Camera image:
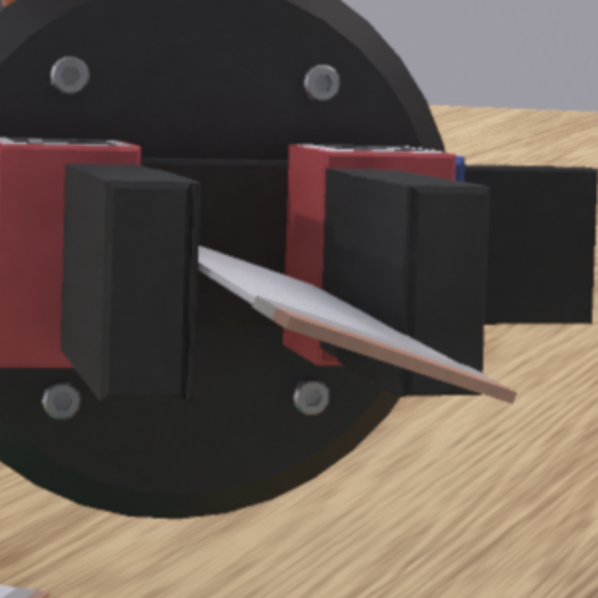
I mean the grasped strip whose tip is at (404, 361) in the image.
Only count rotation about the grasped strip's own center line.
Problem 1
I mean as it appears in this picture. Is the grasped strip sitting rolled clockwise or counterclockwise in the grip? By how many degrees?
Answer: clockwise, 18°
